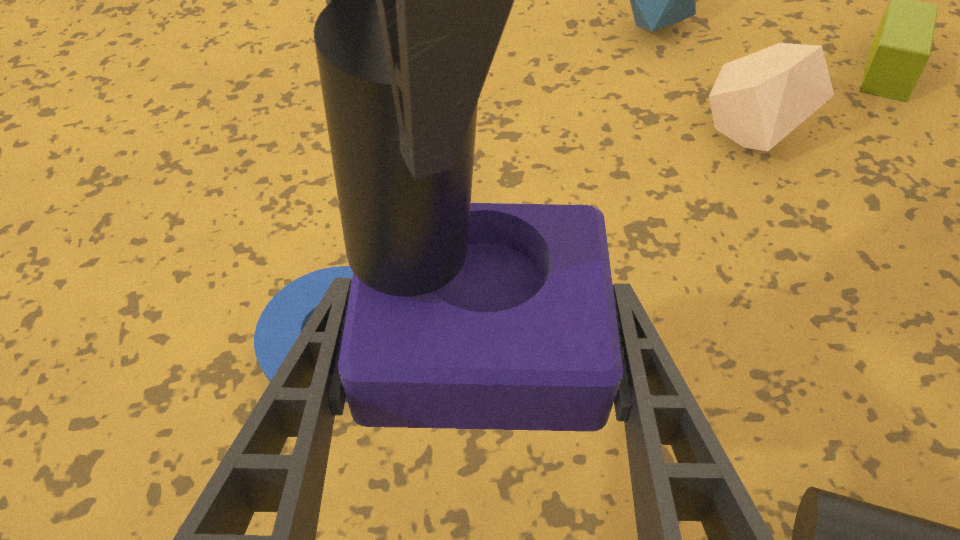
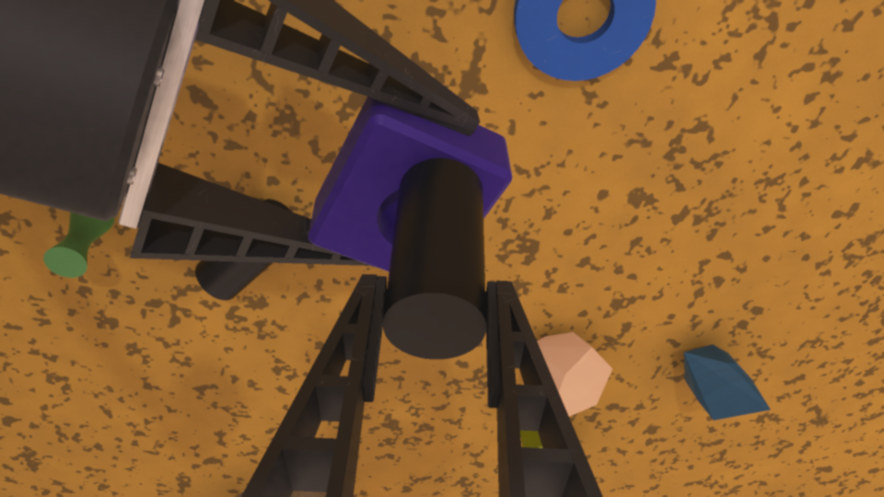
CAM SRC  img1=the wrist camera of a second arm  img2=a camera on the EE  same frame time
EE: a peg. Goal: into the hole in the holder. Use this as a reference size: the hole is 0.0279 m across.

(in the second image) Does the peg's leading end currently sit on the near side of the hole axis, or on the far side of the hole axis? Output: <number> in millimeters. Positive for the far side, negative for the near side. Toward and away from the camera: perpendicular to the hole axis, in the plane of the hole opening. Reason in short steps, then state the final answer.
The second image: leading end at (441, 192), hole at (421, 220)
The first image: leading end at (407, 247), hole at (484, 258)
Let g be the gap along the axis, d the offset away from the second image's camera, and s the offset to the right in the second image
s ≈ 6.1 mm
In the second image it looks -8.3 mm out along the axis: 0.64 g + 0.77 d - 0.02 s = -8.3
In the first image it looks -16.0 mm across the axis (right is positive): 0.88 d - 0.48 s = -16.0
Solving: g = 5.1 mm, d = -14.9 mm
=> -14.9
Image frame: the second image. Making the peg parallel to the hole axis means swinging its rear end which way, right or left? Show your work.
Leading end at (441, 192)
50 mm back along its center line: (434, 323)
If it were straight, that would be at (445, 319)
The difference has a component of 11.0 px left
At about 4.2 px/mm, that's 11.0 / 4.2 = 2.6 mm
Its rear end leans asin(2.6 / 50) = 3° that way, so its leading end points right
=> right
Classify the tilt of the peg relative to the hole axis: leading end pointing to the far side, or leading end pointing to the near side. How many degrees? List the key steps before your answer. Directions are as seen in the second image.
Leading end at (441, 192)
50 mm back along its center line: (434, 323)
If it were straight, that would be at (445, 319)
The difference has a component of 3.9 px to the far side
At about 2.81 px/mm, that's 3.9 / 2.81 = 1.4 mm
Its rear end leans asin(1.4 / 50) = 2° that way, so its leading end points to the near side
=> near side, 2°
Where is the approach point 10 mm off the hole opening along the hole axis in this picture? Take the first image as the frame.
(485, 226)
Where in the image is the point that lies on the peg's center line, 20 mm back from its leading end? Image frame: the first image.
(404, 178)
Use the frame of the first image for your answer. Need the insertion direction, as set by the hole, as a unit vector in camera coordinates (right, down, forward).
[-0.01, 0.62, 0.78]
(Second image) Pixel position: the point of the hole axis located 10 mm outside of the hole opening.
(421, 241)
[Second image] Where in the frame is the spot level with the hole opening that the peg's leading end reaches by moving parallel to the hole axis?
(440, 181)
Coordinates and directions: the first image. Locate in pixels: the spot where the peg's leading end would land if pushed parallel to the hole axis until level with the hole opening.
(408, 262)
